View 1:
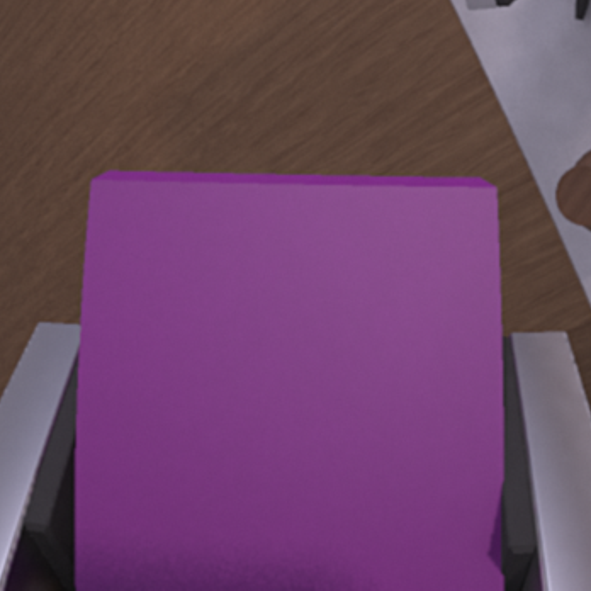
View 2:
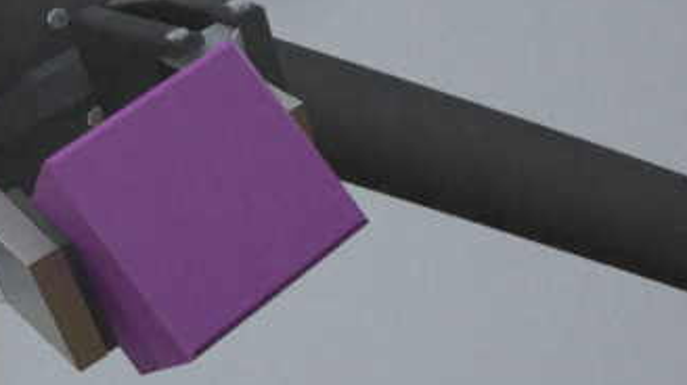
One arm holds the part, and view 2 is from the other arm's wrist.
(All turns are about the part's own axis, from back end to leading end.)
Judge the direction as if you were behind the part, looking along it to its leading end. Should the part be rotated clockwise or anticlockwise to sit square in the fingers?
Anticlockwise

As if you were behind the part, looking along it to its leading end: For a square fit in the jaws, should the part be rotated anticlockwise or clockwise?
Anticlockwise
